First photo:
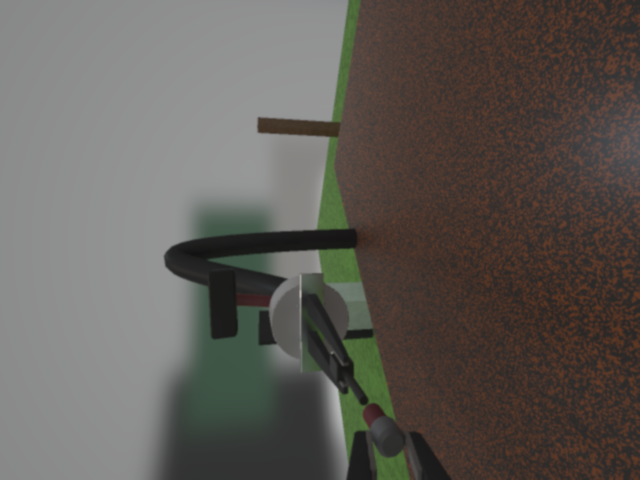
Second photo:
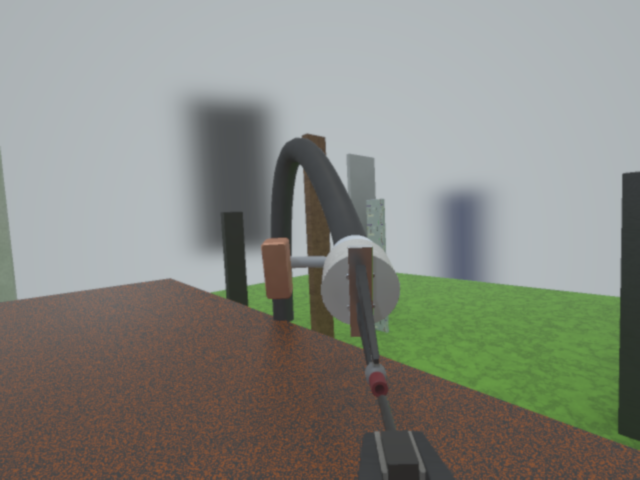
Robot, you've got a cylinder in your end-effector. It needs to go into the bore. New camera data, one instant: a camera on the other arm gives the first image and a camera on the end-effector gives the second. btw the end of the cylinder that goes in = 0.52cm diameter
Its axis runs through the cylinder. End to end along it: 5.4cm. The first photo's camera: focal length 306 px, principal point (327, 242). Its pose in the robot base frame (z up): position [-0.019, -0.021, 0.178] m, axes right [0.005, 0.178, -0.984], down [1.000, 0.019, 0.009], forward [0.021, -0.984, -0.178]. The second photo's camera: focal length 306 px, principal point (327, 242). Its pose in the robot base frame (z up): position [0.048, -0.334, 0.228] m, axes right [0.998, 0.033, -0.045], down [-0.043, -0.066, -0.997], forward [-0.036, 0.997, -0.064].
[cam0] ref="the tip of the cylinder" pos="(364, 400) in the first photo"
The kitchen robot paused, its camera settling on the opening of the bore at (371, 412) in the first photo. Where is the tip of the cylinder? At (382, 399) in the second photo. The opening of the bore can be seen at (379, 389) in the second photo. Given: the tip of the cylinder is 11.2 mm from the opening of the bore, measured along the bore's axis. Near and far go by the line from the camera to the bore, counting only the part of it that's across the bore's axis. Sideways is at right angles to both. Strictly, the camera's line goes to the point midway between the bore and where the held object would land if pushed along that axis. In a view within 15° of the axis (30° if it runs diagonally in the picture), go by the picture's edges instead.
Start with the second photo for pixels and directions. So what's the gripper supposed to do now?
It's lined up and straight, so push it straight in.
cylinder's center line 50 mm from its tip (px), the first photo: (339, 362)
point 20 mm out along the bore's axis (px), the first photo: (358, 392)
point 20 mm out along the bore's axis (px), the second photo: (385, 408)
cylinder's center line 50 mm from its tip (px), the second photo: (401, 470)
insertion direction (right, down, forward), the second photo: [0.04, -0.02, 1.00]
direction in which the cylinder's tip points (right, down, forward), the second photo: [0.04, -0.02, 1.00]
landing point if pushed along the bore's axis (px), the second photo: (379, 389)
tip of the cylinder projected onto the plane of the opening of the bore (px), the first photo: (371, 412)
